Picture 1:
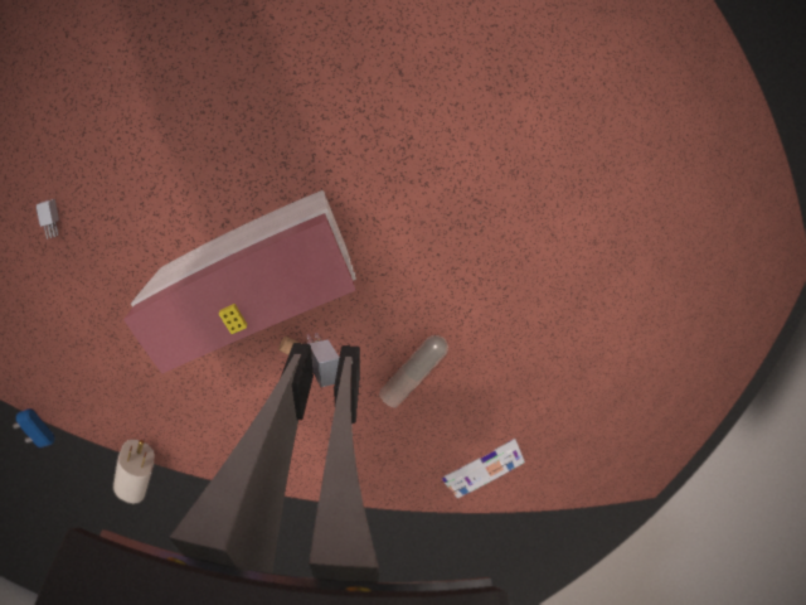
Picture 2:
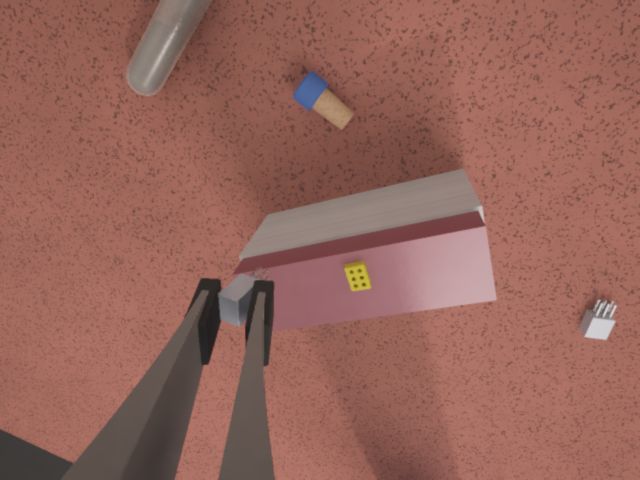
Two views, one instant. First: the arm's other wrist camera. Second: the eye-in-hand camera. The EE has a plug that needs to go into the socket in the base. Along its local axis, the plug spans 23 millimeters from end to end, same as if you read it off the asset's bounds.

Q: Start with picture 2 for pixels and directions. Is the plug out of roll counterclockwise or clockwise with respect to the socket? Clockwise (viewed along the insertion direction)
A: Clockwise

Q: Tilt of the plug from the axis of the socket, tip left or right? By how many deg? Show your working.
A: Tip at [264, 276]
20 mm back along its center line: [234, 305]
If it were straight, that would be at [247, 308]
The difference has a component of 13.7 px left
At about 2.87 px/mm, that's 13.7 / 2.87 = 4.8 mm
Its rear end leans asin(4.8 / 20) = 14° that way, so its tip points right
=> Right, 14°
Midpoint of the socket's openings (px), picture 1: [232, 321]
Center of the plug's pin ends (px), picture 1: [312, 342]
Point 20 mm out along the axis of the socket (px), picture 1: [225, 345]
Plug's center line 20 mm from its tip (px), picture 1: [327, 368]
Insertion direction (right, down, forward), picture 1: [-0.24, -0.46, 0.86]
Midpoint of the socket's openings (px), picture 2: [357, 278]
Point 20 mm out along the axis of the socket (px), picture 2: [353, 308]
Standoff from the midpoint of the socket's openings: 14.4 mm
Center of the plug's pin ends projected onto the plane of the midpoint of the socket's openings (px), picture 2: [274, 257]
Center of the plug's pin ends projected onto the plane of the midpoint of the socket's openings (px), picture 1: [311, 324]
